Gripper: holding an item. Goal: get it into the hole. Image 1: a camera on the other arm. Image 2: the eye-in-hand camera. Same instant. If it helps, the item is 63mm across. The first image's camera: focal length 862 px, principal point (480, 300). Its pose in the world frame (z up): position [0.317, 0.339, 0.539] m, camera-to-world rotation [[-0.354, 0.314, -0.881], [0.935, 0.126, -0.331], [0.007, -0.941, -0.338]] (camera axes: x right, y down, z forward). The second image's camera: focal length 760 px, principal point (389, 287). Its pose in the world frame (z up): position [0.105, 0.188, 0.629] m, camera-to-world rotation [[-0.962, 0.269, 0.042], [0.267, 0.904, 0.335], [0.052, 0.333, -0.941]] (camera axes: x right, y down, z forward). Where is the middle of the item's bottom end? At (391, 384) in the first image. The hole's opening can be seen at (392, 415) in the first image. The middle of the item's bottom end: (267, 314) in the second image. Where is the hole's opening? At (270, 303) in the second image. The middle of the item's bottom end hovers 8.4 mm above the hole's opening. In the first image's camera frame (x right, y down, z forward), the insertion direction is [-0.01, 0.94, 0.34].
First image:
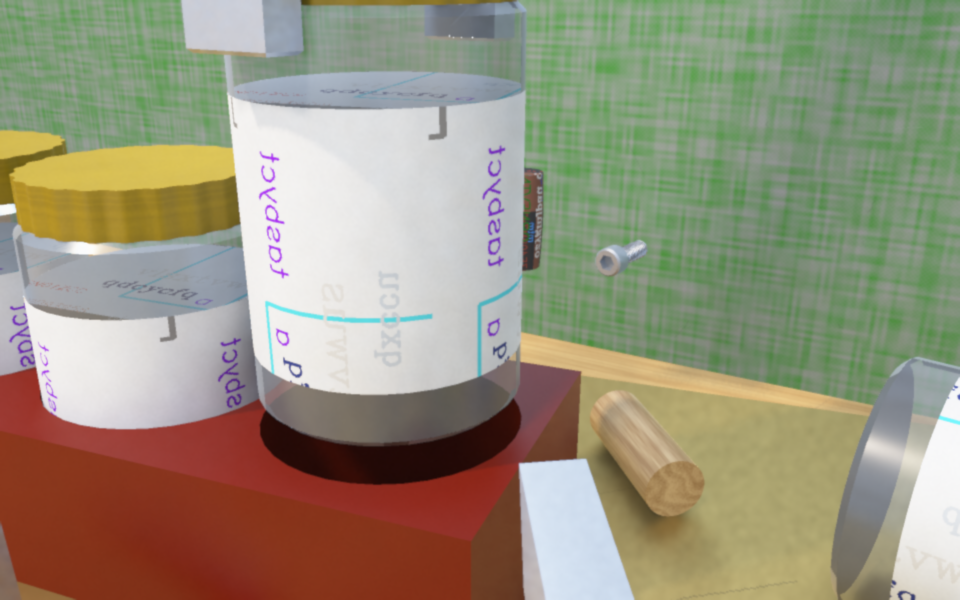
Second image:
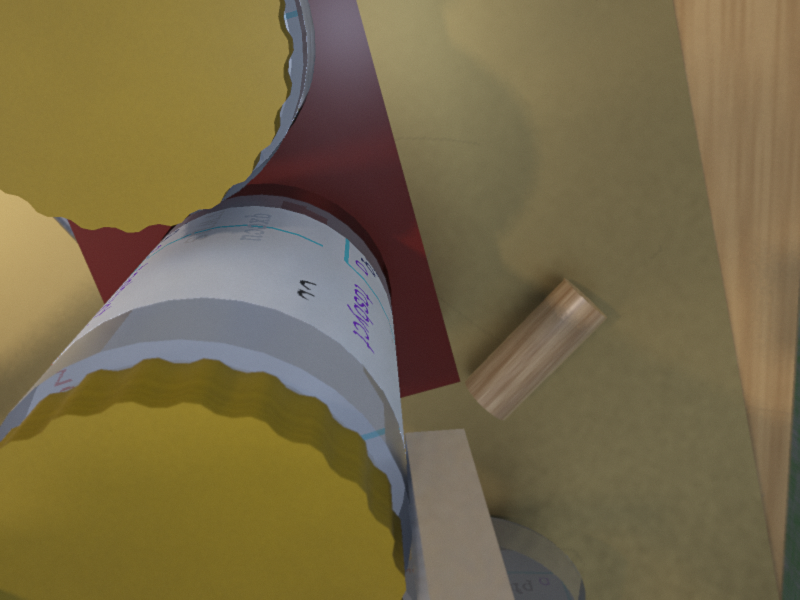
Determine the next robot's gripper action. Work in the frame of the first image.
It's lined up and straight, so guide it straight in.
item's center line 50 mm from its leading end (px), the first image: (383, 183)
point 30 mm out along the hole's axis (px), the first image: (388, 301)
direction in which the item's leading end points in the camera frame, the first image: [0.00, 0.93, 0.36]
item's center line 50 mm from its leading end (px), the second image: (236, 412)
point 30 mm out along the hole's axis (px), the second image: (258, 350)
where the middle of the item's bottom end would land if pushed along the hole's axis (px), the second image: (270, 303)
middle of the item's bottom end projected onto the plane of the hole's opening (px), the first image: (392, 415)
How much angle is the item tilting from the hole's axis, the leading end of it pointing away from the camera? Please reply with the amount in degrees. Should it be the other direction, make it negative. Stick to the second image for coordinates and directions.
-1
